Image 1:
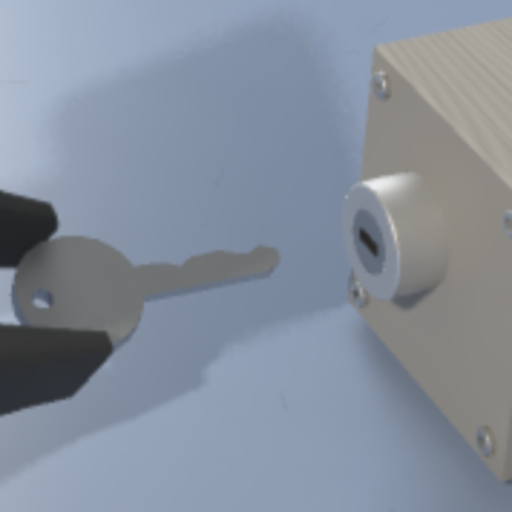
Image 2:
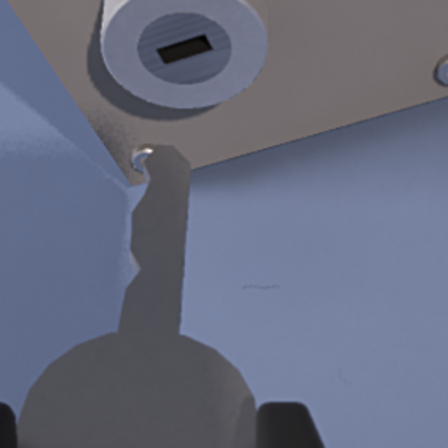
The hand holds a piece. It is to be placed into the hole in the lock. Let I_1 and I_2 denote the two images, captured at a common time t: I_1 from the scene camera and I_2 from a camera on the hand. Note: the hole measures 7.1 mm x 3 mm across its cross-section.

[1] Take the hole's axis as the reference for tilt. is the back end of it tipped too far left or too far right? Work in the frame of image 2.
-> left
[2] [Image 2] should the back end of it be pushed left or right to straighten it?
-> right
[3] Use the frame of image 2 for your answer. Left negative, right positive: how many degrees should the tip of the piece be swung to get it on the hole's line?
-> -2°
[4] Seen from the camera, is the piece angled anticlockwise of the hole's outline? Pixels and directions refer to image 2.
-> No
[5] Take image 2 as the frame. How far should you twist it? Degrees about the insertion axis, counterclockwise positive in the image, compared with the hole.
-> +22
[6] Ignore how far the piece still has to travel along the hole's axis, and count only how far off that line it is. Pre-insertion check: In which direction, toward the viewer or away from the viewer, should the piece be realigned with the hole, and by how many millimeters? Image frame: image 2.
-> Toward the viewer, 1 mm
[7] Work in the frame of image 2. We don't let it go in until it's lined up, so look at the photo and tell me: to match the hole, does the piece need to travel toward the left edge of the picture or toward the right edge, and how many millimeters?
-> Toward the right edge, 2 mm
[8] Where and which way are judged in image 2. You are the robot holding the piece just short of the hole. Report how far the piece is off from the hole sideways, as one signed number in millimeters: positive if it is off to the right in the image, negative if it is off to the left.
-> -2 mm
